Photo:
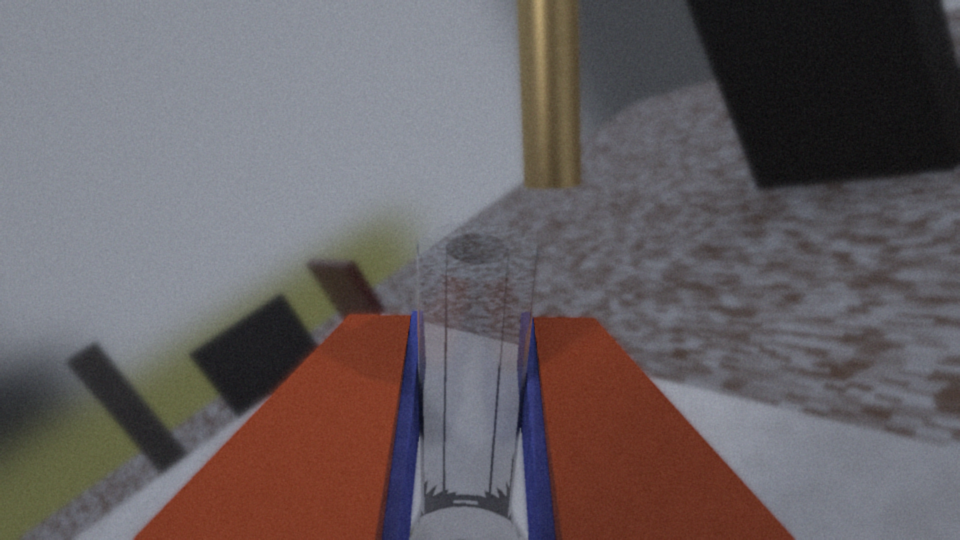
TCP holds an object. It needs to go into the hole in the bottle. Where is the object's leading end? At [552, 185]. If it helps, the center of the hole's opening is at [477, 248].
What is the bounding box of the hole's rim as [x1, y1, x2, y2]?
[446, 233, 509, 264]
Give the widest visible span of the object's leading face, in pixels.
58 px
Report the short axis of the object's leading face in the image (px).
6 px
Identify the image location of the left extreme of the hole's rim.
[446, 245]
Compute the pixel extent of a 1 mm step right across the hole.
12.1
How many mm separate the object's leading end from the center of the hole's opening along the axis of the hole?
7.6 mm
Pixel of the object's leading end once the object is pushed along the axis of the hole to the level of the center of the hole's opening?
[542, 277]
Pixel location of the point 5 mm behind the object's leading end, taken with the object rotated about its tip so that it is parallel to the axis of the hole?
[560, 115]
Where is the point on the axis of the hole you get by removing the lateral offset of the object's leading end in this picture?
[481, 160]
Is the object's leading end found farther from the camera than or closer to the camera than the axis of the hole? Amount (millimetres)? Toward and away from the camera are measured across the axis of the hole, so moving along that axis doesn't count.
closer, 3.9 mm
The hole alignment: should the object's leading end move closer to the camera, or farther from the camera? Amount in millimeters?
farther, 3.9 mm
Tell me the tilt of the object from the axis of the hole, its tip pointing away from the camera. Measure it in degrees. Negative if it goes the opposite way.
-16.8
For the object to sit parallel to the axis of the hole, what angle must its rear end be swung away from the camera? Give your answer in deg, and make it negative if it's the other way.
-16.8
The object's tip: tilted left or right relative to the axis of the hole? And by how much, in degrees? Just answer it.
right, 6.8°
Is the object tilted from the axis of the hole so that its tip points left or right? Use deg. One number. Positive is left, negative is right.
-6.8
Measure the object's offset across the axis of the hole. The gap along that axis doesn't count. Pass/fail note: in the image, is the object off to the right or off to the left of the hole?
Off to the right
